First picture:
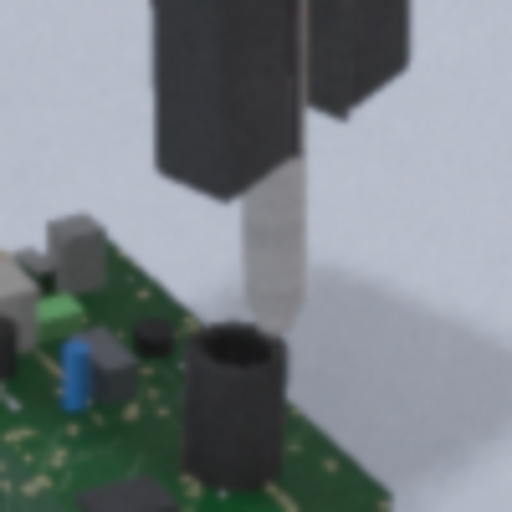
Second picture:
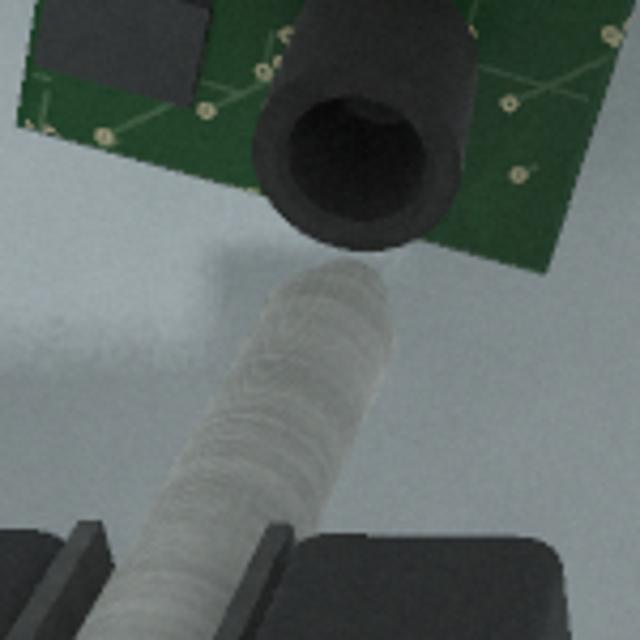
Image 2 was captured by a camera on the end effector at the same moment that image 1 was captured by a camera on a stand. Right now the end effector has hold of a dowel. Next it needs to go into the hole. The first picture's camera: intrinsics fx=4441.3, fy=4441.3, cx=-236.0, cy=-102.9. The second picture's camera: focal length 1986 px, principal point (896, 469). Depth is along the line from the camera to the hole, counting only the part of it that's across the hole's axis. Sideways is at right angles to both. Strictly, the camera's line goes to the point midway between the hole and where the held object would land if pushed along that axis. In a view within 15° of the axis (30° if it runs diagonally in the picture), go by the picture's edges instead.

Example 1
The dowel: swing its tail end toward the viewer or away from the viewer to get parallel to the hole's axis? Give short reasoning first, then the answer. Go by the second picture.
Tip at (351, 289)
30 mm back along its center line: (190, 610)
If it were straight, that would be at (271, 604)
The difference has a component of 25.8 px away from the viewer
At about 17.19 px/mm, that's 25.8 / 17.19 = 1.5 mm
Its tail end leans asin(1.5 / 30) = 3° that way, so its tip points toward the viewer
So: toward
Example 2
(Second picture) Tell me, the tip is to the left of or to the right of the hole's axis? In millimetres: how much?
right, 1.5 mm
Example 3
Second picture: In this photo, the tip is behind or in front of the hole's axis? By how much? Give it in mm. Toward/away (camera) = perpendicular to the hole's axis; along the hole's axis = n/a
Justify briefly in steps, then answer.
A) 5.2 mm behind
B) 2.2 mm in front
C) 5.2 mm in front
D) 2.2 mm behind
The second picture: tip at (351, 289), hole at (356, 164)
The first picture: tip at (276, 324), hole at (238, 346)
Let g be the gap along the axis, d the offset away from the second picture's camera, and s the offset to the right in the second picture
s ≈ 1.5 mm
In the second picture it looks 7.0 mm out along the axis: 0.44 g + 0.9 d - 0.01 s = 7.0
In the first picture it looks 2.8 mm out along the axis: 0.86 g - 0.43 d + 0.29 s = 2.8
Solving: g = 5.3 mm, d = 5.2 mm
So: A
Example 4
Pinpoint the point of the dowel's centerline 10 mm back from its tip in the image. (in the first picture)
(275, 252)
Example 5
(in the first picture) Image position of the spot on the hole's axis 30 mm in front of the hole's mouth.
(252, 116)
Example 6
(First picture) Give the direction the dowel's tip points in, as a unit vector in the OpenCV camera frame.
[0.07, 0.85, 0.52]
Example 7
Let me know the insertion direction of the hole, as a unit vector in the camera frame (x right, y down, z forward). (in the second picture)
[-0.10, -0.56, 0.83]
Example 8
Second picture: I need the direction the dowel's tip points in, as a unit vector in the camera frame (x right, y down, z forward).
[0.02, -0.56, 0.83]
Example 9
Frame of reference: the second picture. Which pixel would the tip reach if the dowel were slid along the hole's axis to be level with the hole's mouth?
(361, 246)
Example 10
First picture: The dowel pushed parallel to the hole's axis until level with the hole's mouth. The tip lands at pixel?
(273, 364)
